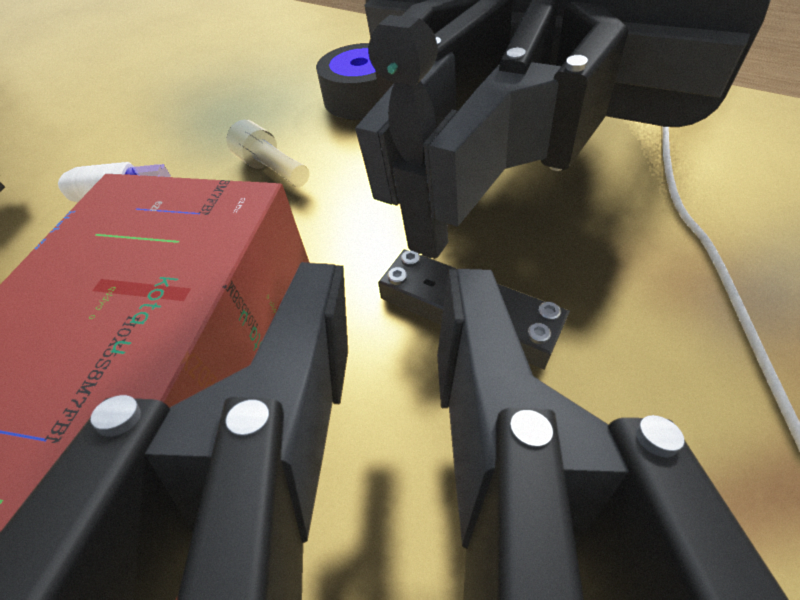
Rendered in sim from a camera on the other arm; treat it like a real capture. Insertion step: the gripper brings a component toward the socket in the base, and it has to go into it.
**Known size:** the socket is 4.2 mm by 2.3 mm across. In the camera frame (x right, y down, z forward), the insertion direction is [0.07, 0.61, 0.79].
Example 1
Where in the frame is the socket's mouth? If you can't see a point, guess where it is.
(429, 282)

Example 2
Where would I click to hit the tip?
(429, 255)

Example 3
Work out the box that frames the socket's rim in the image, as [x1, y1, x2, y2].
[423, 278, 435, 286]

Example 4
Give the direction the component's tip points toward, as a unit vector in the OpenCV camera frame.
[0.14, 0.57, 0.81]

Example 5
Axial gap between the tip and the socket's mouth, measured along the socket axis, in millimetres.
11.2 mm

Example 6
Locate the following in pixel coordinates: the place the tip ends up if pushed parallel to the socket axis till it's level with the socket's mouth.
(429, 277)

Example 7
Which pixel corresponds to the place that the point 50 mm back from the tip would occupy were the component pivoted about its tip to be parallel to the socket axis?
(425, 104)

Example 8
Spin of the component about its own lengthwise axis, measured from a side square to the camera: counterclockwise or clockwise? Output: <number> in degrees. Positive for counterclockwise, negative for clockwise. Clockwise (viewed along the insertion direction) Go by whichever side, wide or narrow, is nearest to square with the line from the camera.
-35

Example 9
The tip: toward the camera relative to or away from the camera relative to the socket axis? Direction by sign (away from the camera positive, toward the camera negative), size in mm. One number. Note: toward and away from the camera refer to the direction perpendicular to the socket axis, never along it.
2.1

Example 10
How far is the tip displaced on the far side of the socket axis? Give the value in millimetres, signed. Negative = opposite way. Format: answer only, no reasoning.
2.1

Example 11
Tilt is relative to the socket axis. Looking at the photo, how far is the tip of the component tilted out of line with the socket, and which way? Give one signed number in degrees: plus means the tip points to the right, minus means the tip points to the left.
4°

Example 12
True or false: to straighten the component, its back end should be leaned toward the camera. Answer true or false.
false
